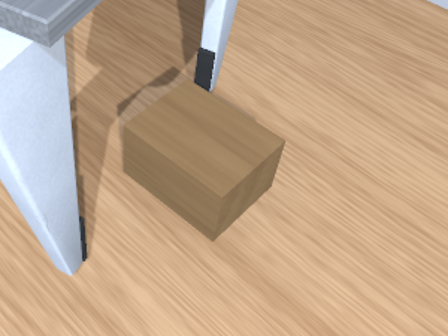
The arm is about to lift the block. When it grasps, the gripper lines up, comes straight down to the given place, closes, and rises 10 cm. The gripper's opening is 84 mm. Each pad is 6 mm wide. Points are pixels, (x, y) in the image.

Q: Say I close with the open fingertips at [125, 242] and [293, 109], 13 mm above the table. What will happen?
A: It's held firmly, and lifts cleanly.
